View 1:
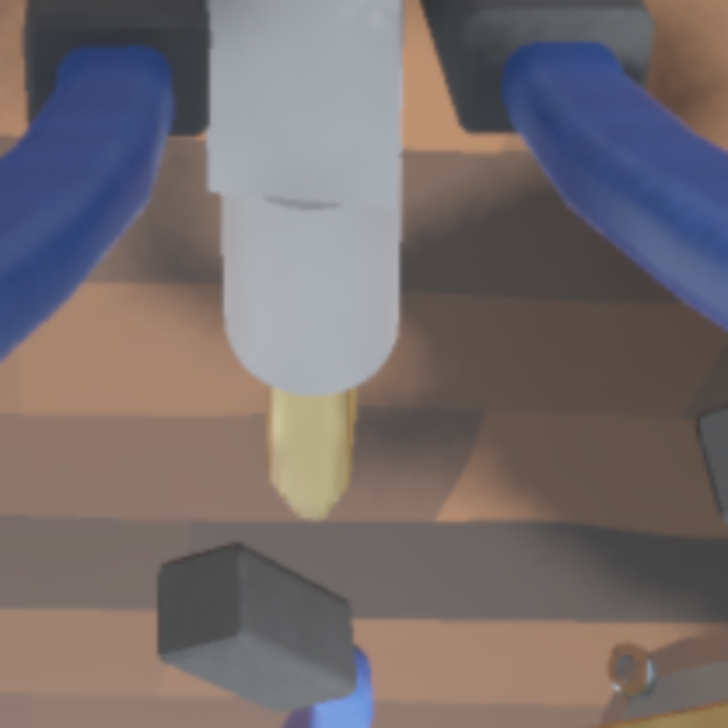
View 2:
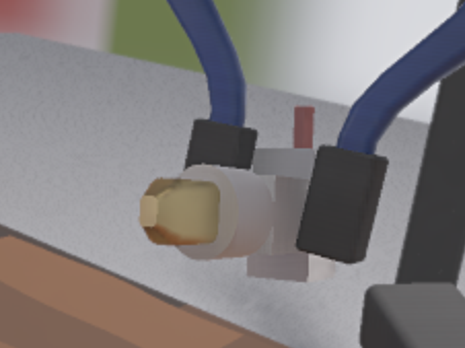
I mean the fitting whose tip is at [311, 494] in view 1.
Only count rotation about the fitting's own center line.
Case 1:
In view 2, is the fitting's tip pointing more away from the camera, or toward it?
toward

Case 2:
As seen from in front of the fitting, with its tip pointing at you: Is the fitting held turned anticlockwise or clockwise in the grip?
anticlockwise

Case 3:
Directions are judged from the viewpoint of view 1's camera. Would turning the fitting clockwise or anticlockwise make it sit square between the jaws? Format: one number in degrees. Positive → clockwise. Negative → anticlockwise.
-11.2

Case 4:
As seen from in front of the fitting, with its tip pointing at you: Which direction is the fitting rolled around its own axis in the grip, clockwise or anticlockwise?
anticlockwise

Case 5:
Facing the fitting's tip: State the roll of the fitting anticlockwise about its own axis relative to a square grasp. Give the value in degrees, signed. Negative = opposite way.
11.2
